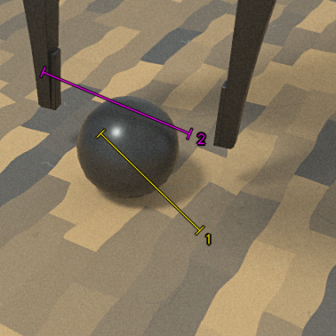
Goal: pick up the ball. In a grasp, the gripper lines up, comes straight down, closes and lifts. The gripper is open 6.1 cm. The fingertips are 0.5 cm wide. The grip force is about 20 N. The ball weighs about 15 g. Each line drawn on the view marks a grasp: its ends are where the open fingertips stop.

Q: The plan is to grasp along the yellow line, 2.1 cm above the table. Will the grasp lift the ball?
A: No.
